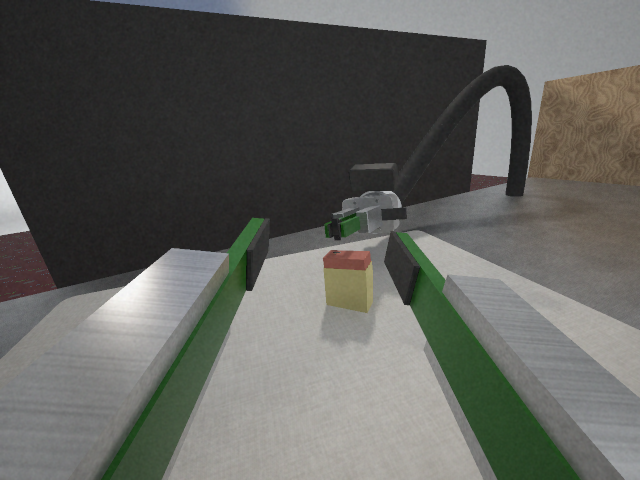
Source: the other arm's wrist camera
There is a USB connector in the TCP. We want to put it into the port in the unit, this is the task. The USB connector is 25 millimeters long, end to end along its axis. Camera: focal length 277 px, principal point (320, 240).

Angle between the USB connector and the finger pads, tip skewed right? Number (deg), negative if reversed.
0.0
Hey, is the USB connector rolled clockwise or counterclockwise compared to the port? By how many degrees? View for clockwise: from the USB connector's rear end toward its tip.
Can't tell exactly from this view: probably between 42.0° clockwise and 22.0° counterclockwise. I'd look again from closer, or from another side.
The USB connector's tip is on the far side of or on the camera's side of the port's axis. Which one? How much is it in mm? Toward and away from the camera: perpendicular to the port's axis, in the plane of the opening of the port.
Can't tell exactly from this view: somewhere between 0.0 mm and 13.0 mm to the far side. I'd look again from closer, or from another side.
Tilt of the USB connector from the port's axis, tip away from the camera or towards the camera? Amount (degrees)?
Can't tell exactly from this view: somewhere between 28.0° towards and 2.0° away. I'd look again from closer, or from another side.
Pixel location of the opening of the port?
(336, 252)
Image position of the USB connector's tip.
(337, 240)
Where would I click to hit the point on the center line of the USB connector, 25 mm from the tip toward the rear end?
(335, 218)
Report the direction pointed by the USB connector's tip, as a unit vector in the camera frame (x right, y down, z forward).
[0.12, 0.98, 0.18]
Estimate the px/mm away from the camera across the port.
0.3
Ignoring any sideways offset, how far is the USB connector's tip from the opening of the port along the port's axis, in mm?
14.0 mm
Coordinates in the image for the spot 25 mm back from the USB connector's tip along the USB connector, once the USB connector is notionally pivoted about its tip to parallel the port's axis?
(334, 219)
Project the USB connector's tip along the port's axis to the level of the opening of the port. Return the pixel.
(339, 251)
